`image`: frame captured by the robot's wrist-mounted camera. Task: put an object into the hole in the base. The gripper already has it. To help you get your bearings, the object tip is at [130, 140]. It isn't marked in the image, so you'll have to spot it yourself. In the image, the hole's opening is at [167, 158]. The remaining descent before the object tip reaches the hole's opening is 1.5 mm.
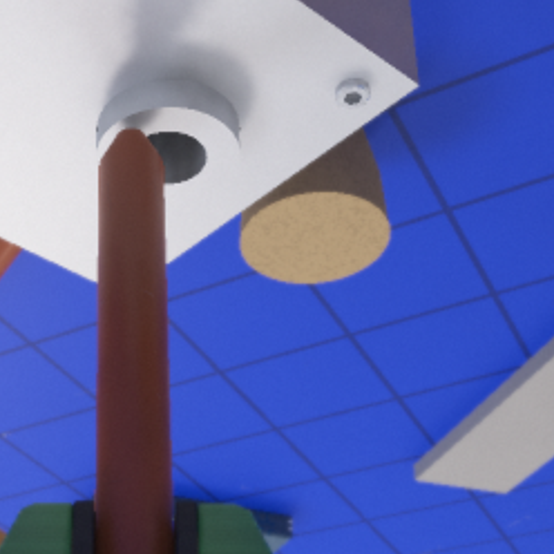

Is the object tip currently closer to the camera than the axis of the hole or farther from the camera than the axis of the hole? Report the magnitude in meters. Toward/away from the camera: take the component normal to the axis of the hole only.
closer, 0.0049 m

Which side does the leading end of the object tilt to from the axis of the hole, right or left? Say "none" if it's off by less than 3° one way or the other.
none

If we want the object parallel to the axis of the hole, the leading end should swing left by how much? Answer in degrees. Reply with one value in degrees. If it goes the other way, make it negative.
-1

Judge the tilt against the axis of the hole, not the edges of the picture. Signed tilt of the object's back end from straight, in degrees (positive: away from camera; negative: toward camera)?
-6°

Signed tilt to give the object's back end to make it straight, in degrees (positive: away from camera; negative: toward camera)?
+6°
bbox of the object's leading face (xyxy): [114, 127, 147, 153]
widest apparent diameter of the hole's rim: 78 px
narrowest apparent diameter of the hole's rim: 53 px
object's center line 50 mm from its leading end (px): [134, 496]
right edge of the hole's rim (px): [207, 158]
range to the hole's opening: 16.2 cm
